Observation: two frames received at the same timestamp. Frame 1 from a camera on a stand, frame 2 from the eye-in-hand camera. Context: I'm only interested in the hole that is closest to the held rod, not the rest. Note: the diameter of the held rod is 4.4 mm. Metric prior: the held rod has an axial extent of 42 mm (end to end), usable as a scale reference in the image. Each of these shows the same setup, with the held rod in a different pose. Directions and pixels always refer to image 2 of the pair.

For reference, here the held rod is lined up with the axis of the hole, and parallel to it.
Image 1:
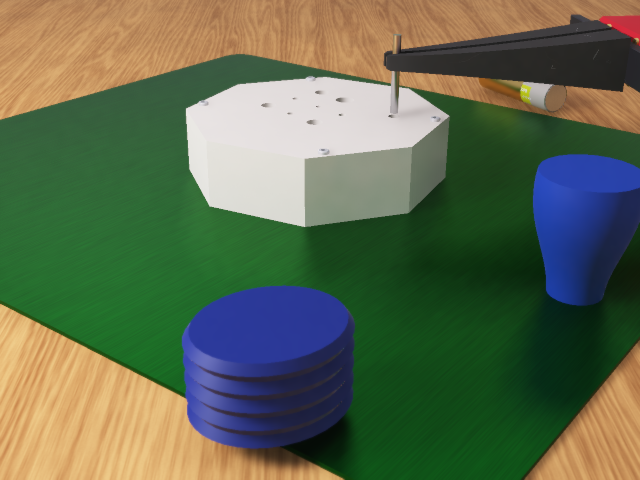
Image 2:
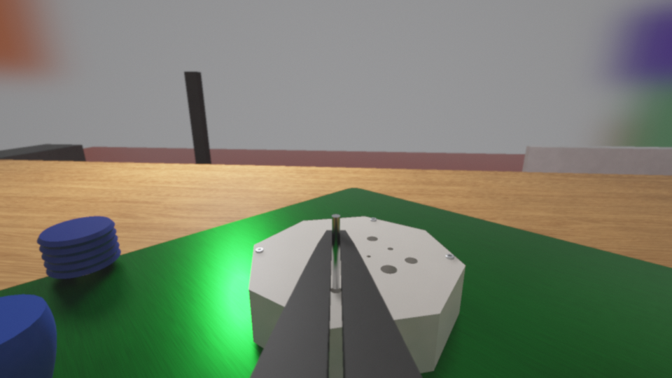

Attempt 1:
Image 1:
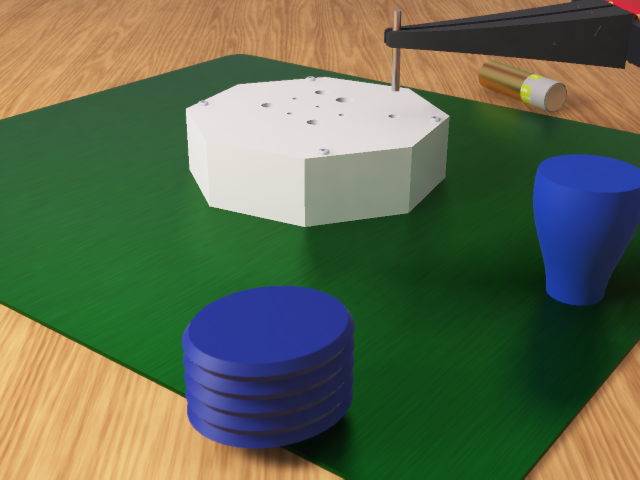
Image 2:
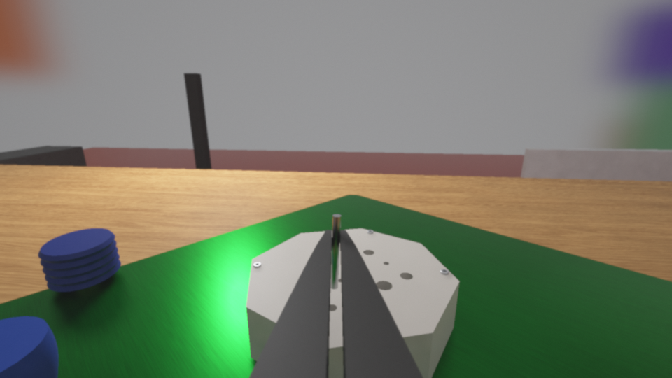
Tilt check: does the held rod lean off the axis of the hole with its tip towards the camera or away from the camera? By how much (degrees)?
1° towards
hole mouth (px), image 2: [331, 307]
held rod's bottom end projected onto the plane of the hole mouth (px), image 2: [334, 308]
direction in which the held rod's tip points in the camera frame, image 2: [-0.04, 0.96, 0.27]

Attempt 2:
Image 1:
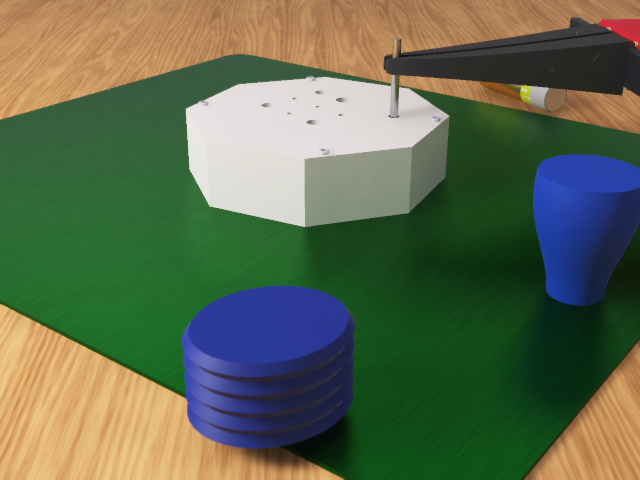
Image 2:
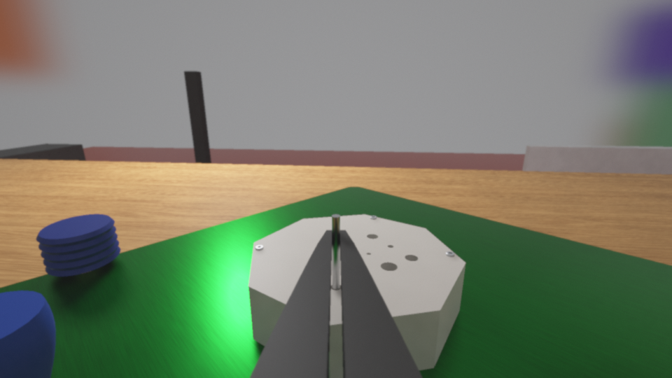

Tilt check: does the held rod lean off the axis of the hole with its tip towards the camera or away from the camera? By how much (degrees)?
0°
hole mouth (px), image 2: [336, 287]
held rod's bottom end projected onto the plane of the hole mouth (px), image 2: [336, 287]
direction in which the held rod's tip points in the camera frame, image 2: [0.00, 0.96, 0.28]

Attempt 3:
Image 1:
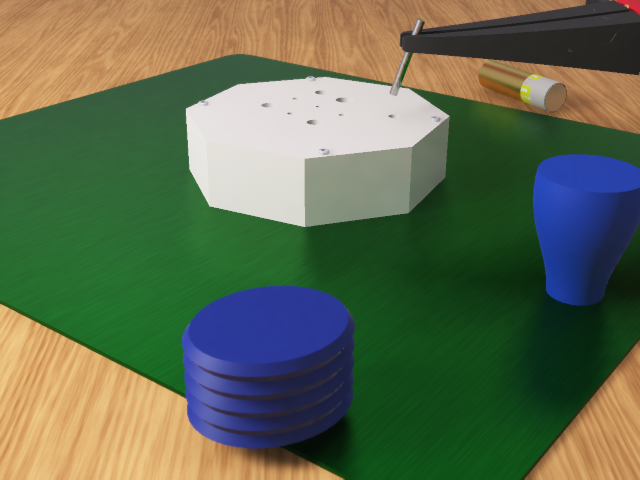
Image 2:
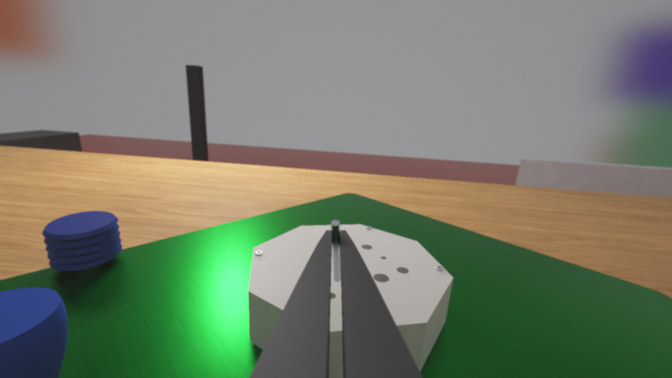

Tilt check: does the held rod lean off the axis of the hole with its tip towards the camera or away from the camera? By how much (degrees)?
17° away
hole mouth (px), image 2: [330, 295]
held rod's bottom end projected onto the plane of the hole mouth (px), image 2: [336, 295]
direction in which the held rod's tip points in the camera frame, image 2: [0.03, 0.83, 0.55]
